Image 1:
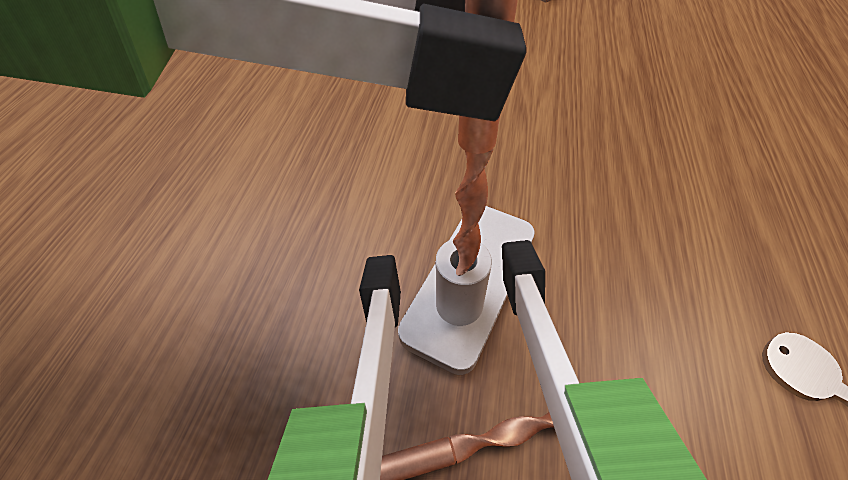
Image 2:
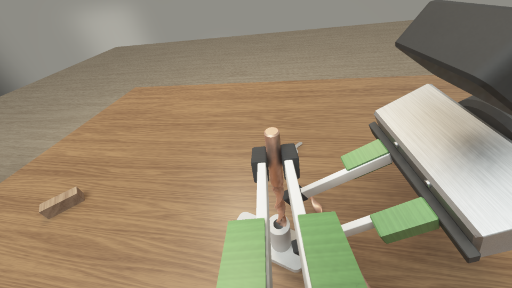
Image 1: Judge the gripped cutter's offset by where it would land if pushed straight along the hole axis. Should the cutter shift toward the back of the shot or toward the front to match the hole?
Toward the back
